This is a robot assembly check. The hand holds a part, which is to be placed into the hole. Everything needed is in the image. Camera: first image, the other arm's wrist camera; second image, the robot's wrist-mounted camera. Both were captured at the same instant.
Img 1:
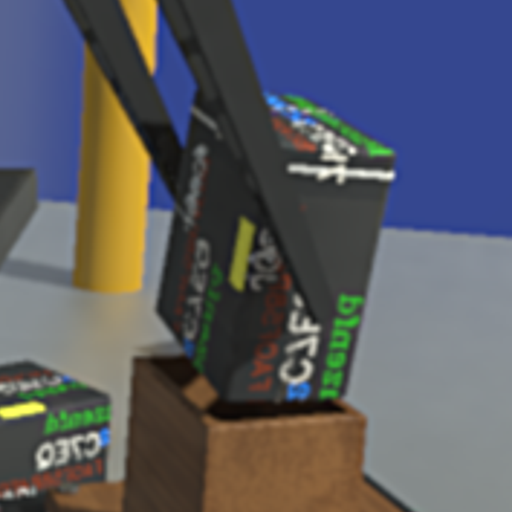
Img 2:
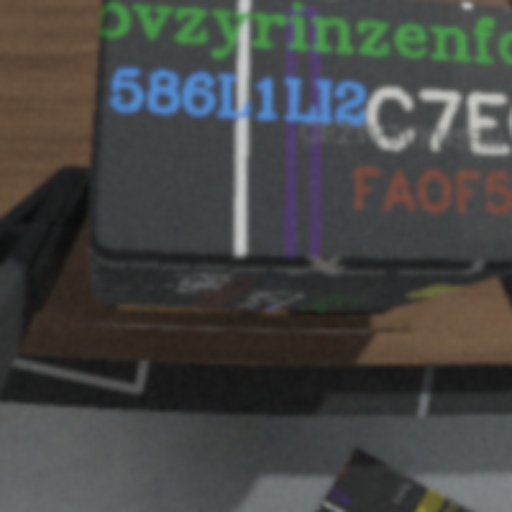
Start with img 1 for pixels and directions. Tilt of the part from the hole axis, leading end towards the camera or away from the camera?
Away
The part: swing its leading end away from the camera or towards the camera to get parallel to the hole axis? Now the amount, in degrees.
7 degrees towards
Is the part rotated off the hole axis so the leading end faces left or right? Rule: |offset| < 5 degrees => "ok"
Left
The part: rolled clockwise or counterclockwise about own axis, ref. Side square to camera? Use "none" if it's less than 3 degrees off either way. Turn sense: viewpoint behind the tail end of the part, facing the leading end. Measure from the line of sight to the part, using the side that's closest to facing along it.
Counterclockwise
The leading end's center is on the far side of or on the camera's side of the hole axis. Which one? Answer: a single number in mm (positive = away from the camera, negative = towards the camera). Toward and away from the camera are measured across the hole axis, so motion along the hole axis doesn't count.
0
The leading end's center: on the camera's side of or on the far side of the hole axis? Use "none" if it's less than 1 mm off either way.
none
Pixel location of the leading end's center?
x=245, y=354
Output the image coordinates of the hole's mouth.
x=243, y=384
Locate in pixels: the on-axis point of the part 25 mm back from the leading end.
x=264, y=259
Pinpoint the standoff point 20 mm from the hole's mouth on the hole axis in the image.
x=249, y=304
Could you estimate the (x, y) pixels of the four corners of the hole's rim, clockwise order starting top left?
x=145, y=357, x=264, y=351, x=351, y=412, x=217, y=423
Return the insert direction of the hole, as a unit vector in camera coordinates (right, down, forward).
[-0.08, 1.00, 0.05]
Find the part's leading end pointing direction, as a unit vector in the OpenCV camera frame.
[-0.19, 0.97, 0.16]
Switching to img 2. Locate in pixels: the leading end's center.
x=248, y=214
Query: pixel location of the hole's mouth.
x=249, y=219
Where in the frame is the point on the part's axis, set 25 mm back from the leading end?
x=273, y=185
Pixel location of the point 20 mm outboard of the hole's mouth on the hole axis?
x=248, y=204
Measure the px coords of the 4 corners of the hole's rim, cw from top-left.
x=106, y=123, x=397, y=131, x=396, y=315, x=97, y=307
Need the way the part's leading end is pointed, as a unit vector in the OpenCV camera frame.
[-0.19, 0.29, 0.94]
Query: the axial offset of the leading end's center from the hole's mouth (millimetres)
8
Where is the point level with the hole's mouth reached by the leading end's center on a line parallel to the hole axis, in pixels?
x=249, y=219
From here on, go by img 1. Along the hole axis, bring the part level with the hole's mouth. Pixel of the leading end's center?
x=243, y=383
